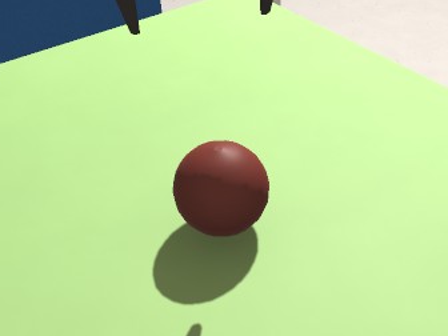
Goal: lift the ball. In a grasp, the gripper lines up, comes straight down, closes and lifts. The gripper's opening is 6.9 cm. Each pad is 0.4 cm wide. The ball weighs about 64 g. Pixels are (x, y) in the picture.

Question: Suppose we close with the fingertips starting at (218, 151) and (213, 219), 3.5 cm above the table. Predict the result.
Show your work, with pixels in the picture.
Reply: Way in: clear.
The fingers overlap it by 2.4 cm from their tips.
Width at the pads: 5.6 cm
Once gripped, the pads press on it about 10° from head-on.
Weight: about 64 g
Center of mass: (221, 188), 0.3 cm horizontally from the middle of where it's gripped
The pads can hold that.
Answer: It's held firmly, and lifts cleanly.
